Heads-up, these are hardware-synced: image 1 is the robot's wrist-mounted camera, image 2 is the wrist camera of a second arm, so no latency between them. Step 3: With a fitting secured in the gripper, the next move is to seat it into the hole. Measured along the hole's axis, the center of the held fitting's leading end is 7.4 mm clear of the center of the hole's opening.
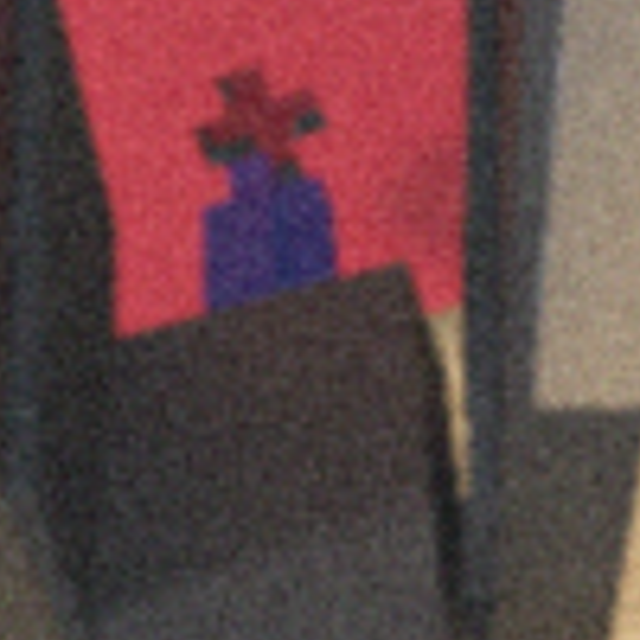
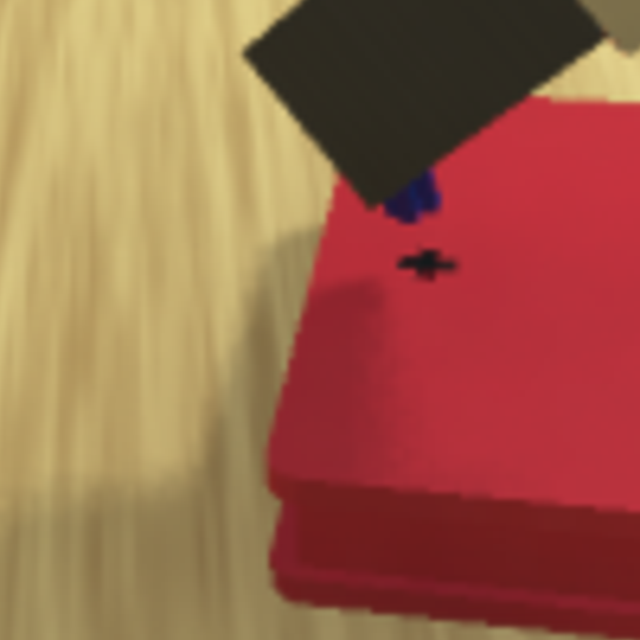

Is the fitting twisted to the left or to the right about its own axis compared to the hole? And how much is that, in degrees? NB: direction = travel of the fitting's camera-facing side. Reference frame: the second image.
left, 4.5°
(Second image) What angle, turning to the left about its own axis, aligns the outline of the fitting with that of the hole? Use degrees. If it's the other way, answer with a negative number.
-4.5
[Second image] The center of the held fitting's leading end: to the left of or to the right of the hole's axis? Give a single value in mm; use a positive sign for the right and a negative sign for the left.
-1.5
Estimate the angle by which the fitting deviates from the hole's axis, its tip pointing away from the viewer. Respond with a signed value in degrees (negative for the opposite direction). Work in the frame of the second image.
-1.7
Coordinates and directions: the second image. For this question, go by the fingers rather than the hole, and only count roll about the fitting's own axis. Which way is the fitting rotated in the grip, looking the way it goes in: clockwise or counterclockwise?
counterclockwise
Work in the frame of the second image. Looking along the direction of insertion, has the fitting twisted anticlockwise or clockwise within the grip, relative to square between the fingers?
anticlockwise
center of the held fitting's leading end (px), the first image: (267, 205)
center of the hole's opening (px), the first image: (260, 128)
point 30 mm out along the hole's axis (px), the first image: (228, 375)
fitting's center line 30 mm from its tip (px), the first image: (286, 583)
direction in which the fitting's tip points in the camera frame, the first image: [-0.07, -0.69, 0.72]
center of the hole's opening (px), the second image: (427, 264)
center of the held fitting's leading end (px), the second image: (414, 210)
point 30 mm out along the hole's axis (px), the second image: (423, 42)
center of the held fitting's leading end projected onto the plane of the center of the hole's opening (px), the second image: (415, 264)
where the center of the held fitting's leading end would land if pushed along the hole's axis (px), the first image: (274, 150)
